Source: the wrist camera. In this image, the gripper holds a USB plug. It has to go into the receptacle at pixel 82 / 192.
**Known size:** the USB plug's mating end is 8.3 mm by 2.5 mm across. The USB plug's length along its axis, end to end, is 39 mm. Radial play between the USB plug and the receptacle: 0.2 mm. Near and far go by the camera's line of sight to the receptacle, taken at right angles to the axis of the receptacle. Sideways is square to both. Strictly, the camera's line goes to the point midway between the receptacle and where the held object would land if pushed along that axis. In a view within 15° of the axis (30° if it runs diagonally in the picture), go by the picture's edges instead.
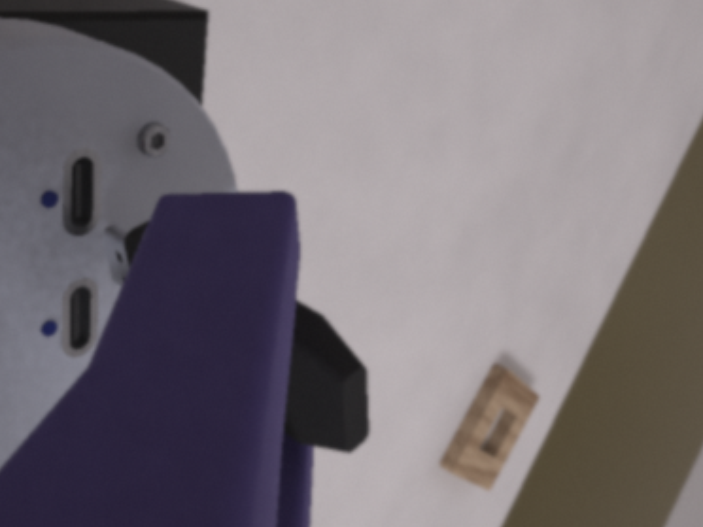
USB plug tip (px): (114, 254)
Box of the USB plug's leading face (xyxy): [101, 224, 128, 282]
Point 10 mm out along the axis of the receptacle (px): (134, 221)
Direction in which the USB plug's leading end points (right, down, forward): [-0.74, -0.37, 0.56]
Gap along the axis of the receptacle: 3 mm
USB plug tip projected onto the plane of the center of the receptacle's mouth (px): (100, 245)

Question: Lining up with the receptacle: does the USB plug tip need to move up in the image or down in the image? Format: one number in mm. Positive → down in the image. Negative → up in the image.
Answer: -4

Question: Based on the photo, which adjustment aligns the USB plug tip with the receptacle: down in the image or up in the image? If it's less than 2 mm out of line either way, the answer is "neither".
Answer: Up

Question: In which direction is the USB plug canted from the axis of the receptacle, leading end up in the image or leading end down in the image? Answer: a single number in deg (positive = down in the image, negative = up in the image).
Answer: -2

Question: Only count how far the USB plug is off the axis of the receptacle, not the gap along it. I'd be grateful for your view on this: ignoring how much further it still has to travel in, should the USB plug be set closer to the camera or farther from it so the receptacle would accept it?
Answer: closer

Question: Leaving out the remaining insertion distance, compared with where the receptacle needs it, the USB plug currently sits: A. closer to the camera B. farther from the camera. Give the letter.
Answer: B

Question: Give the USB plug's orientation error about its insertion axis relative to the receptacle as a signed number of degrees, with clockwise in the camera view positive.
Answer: -16°

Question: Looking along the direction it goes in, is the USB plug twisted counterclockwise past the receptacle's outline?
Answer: Yes.
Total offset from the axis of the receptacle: 8 mm
